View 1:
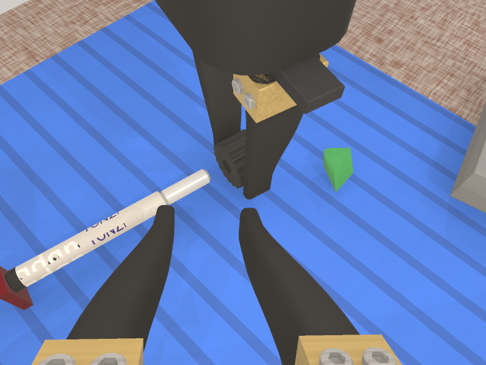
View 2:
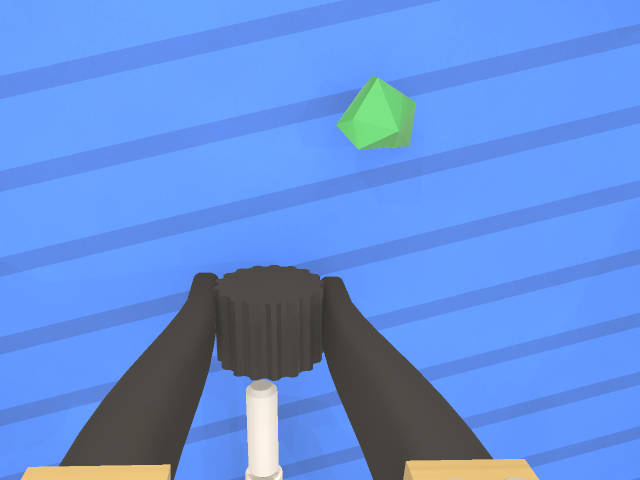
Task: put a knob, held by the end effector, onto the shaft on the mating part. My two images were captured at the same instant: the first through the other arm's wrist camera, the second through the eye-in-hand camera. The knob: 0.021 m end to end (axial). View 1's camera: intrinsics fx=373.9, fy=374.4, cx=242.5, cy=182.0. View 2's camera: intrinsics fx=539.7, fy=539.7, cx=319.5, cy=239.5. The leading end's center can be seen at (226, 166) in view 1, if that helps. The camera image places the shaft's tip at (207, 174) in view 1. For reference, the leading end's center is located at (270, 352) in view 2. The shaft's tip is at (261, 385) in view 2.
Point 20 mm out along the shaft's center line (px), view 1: (236, 158)
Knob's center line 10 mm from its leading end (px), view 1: (241, 158)
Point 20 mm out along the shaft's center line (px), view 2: (259, 320)
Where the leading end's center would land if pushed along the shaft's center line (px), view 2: (271, 389)
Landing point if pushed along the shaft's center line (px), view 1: (210, 175)
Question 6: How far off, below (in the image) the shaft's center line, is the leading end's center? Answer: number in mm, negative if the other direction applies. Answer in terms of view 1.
+1.3
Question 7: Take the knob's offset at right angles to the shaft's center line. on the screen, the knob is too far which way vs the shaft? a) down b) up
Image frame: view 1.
a
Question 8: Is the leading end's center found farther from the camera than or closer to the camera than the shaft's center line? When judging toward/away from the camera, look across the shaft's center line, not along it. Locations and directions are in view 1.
Closer
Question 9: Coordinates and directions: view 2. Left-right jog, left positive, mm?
2.9 mm
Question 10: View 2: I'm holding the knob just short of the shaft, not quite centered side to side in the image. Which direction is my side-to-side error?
Rightward.
